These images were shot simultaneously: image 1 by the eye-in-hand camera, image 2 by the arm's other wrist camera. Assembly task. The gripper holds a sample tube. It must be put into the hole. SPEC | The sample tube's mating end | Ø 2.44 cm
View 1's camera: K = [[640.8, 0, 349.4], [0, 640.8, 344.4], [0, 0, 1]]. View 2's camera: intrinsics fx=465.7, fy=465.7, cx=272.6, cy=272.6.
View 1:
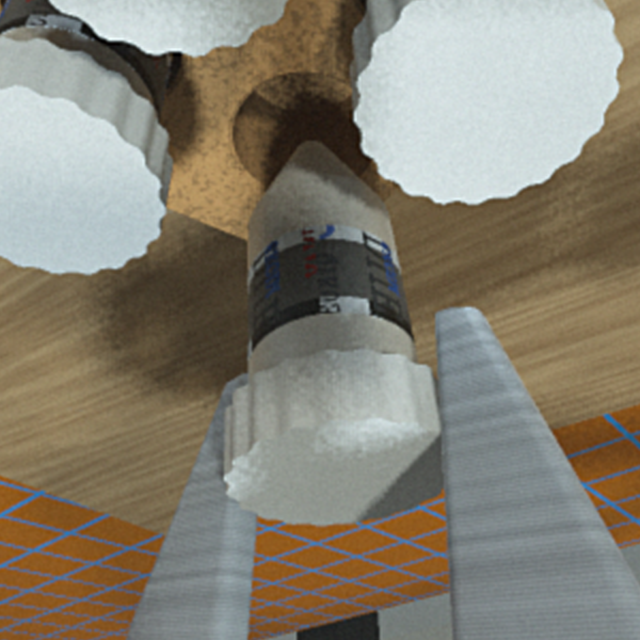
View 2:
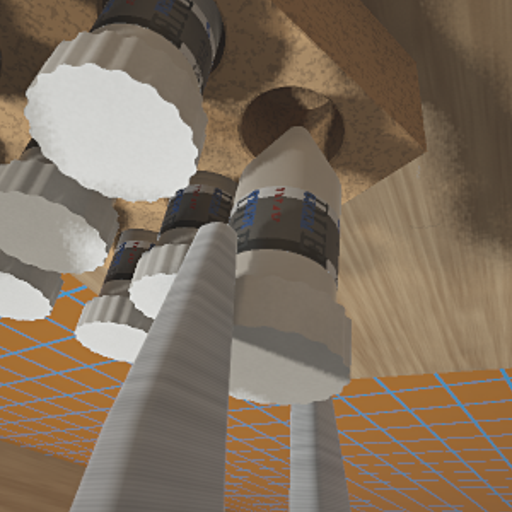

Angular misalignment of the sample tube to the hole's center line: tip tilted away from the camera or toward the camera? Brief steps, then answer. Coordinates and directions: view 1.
If it were straight, the sample tube would be seen about 38° from end-on
It's seen about 36° from end-on
Its rear end leans 38 - 36 = 2° toward the camera, so its tip points away from the camera
=> away

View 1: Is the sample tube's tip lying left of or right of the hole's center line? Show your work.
Tip at [311, 153], hole at [305, 143]
Gap along the axis ≈ 1.2 mm
Pushed straight in, it lands at [311, 150]
Its miss has a component of 5.6 px right
Scale that way ≈ 5.22 px/mm
Offset = 5.6 / 5.22 = 1.1 mm
=> right

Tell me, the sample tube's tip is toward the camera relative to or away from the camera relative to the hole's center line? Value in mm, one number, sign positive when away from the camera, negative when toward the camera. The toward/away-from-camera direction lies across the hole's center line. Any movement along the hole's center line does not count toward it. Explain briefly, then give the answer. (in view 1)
View 1: tip at [311, 153], hole at [305, 143]
View 2: tip at [298, 135], hole at [292, 134]
Let g be the gap along the axis, d the offset away from view 1's camera, and s the offset to the right in view 1
s ≈ 1.1 mm
In view 1 it looks 2.0 mm out along the axis: 0.6 g + 0.8 d - 0.01 s = 2.0
In view 2 it looks 1.7 mm across the axis (right is positive): 1.0 d + 0.09 s = 1.7
Solving: g = 1.2 mm, d = 1.6 mm
=> 1.6

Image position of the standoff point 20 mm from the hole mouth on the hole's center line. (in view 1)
[307, 216]

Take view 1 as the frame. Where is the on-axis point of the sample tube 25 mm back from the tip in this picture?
[321, 245]

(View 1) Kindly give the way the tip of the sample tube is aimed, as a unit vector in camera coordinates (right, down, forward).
[-0.10, -0.79, 0.60]

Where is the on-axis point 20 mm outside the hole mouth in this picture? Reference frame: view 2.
[285, 188]

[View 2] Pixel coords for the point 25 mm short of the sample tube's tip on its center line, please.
[288, 201]

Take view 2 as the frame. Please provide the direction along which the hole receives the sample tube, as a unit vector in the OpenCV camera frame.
[0.10, -0.82, 0.57]

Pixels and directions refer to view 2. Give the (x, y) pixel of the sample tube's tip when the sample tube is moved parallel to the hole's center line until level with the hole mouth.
[298, 132]
